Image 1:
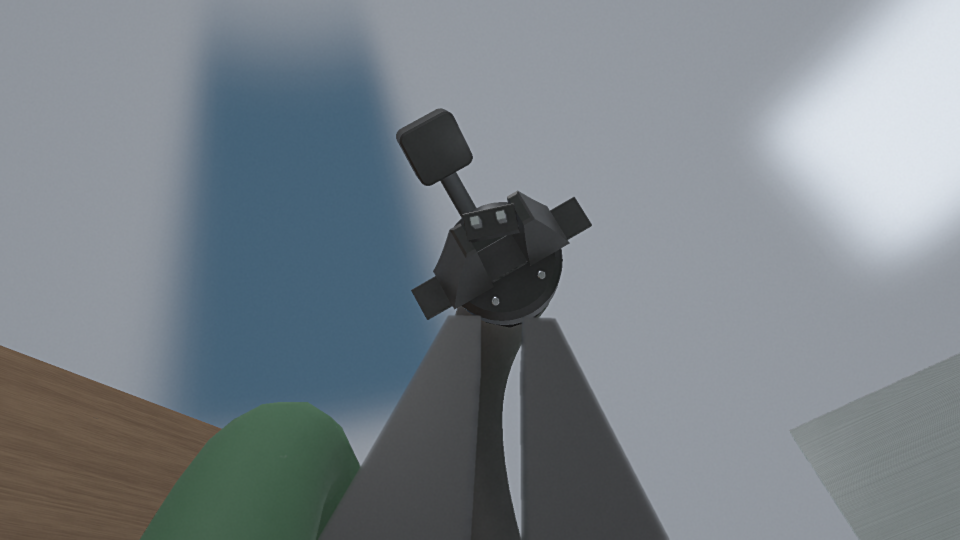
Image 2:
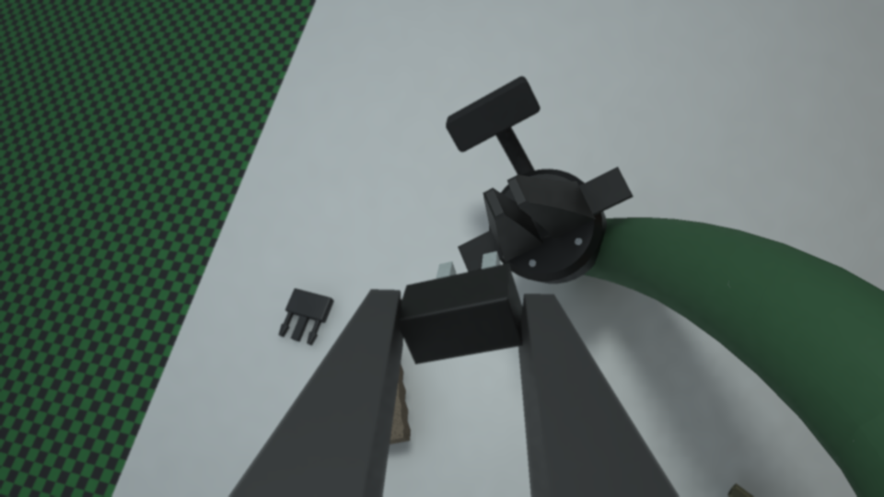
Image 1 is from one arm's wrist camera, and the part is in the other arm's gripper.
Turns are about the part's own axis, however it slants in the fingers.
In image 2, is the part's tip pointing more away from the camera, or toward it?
Away
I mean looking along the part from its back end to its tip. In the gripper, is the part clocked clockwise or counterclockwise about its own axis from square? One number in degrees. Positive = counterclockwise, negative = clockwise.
19
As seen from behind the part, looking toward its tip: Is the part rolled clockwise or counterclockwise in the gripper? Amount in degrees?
19° counterclockwise
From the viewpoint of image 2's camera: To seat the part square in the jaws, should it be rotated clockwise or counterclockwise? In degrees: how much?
19° clockwise
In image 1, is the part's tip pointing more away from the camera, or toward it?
Toward
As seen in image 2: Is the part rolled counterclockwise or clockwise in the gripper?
Counterclockwise
